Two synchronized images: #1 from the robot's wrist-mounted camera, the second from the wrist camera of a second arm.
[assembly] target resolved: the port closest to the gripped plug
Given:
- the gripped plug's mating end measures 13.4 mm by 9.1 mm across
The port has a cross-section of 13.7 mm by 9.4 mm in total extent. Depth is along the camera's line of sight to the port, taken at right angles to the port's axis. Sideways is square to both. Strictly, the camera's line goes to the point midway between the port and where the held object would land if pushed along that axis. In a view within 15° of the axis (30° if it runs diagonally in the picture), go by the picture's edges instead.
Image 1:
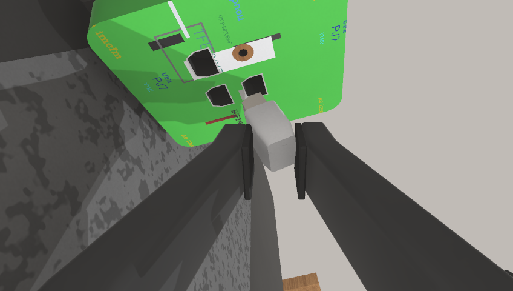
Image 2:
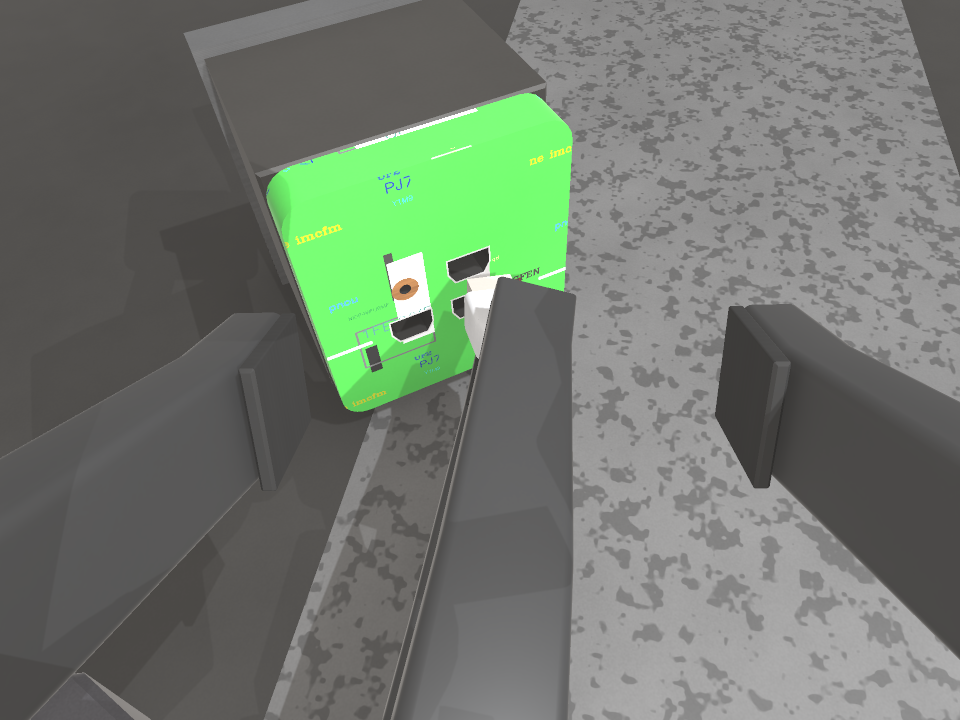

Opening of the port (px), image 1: [254, 87]
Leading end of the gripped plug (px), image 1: [252, 106]
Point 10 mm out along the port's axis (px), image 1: [258, 103]
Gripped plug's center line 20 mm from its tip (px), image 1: [270, 134]
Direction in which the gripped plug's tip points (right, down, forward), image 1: [-0.38, -0.65, 0.65]
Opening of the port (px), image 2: [469, 265]
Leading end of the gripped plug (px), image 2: [488, 289]
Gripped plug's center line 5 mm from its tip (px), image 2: [492, 297]
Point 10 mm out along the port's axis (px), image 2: [482, 286]
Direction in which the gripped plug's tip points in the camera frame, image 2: [-0.23, -0.57, 0.79]
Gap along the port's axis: 9 mm
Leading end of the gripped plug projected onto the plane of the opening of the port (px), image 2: [475, 270]
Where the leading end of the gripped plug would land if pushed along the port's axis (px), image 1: [249, 91]

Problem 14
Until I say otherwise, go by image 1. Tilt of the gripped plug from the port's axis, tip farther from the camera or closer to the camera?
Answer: Farther

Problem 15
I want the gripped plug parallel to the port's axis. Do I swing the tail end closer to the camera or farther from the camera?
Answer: Farther

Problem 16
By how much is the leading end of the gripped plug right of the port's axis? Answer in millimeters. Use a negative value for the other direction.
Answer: -3

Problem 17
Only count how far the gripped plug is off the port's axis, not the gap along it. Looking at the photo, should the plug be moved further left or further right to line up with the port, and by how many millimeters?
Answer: Further right, 3 mm

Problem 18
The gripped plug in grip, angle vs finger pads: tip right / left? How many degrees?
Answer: 23 deg left

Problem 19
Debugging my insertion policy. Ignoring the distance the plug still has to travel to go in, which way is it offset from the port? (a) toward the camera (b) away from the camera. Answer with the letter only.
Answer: b

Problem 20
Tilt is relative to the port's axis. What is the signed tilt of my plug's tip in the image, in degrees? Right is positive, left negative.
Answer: -14°

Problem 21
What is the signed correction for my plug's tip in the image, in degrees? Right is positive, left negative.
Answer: 14°

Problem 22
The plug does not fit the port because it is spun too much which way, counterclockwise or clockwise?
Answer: clockwise

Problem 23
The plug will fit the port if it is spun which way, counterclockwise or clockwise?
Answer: counterclockwise

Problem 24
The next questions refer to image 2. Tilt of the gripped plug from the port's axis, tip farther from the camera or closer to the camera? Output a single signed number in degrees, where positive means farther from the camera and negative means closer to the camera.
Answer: 18

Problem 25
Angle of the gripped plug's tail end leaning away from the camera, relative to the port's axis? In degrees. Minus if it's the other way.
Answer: -18
